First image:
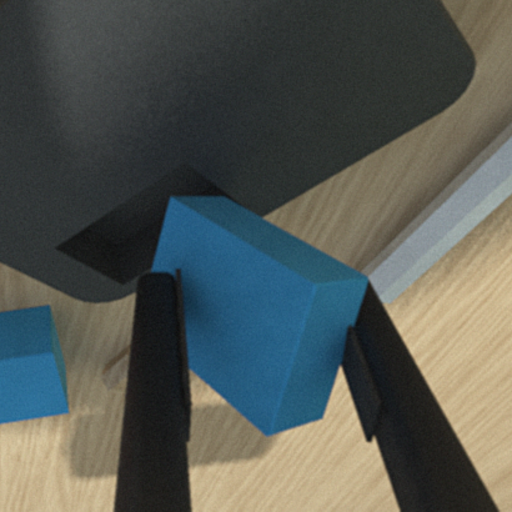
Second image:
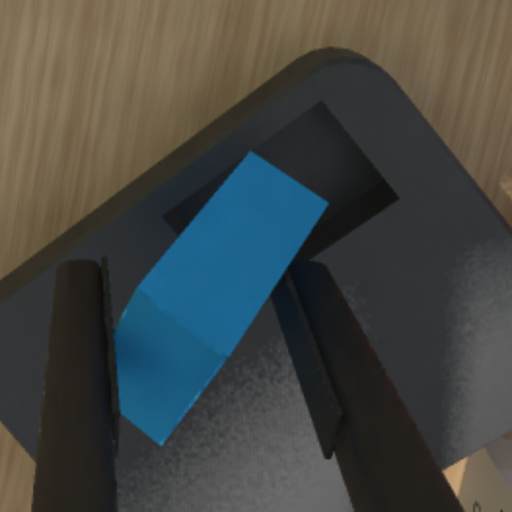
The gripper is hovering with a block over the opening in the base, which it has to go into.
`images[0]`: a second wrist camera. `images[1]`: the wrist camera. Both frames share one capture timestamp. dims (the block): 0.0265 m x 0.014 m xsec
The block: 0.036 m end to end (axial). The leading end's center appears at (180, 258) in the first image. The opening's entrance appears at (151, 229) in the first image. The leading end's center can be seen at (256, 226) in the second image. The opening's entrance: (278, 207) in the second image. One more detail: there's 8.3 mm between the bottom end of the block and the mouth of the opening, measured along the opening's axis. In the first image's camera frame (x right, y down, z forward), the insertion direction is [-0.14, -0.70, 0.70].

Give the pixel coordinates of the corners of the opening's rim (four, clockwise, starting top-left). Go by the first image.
(53, 248), (185, 162), (248, 210), (123, 285)
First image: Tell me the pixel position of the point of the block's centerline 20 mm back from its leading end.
(251, 308)
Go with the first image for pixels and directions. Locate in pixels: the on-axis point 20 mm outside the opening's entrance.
(168, 315)
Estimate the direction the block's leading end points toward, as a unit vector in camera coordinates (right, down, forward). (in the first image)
[-0.58, -0.30, 0.76]
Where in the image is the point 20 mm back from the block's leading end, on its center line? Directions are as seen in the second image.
(201, 301)
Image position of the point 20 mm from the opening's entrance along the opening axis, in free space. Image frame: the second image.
(293, 250)
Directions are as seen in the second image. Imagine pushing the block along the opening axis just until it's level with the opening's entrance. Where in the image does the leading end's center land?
(252, 209)
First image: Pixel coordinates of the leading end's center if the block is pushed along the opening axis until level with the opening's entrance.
(172, 225)
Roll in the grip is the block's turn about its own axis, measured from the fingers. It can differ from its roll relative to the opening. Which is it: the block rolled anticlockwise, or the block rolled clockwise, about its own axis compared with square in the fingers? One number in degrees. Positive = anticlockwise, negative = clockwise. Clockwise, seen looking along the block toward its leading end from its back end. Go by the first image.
-16
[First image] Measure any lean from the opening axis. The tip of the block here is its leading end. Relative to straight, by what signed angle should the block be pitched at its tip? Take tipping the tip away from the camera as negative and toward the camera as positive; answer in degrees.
+17°
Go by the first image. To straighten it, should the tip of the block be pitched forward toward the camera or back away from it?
The tip should be pitched forward toward the camera.
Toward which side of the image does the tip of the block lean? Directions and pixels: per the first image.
Left
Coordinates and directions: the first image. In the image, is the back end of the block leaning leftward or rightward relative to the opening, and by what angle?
Rightward, 31°
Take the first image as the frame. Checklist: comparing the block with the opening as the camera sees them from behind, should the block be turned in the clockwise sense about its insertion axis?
Yes
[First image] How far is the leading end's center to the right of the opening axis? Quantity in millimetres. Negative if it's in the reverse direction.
4.4
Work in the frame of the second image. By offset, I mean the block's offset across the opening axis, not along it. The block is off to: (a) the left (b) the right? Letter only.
a
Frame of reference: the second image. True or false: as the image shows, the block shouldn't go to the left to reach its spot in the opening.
True
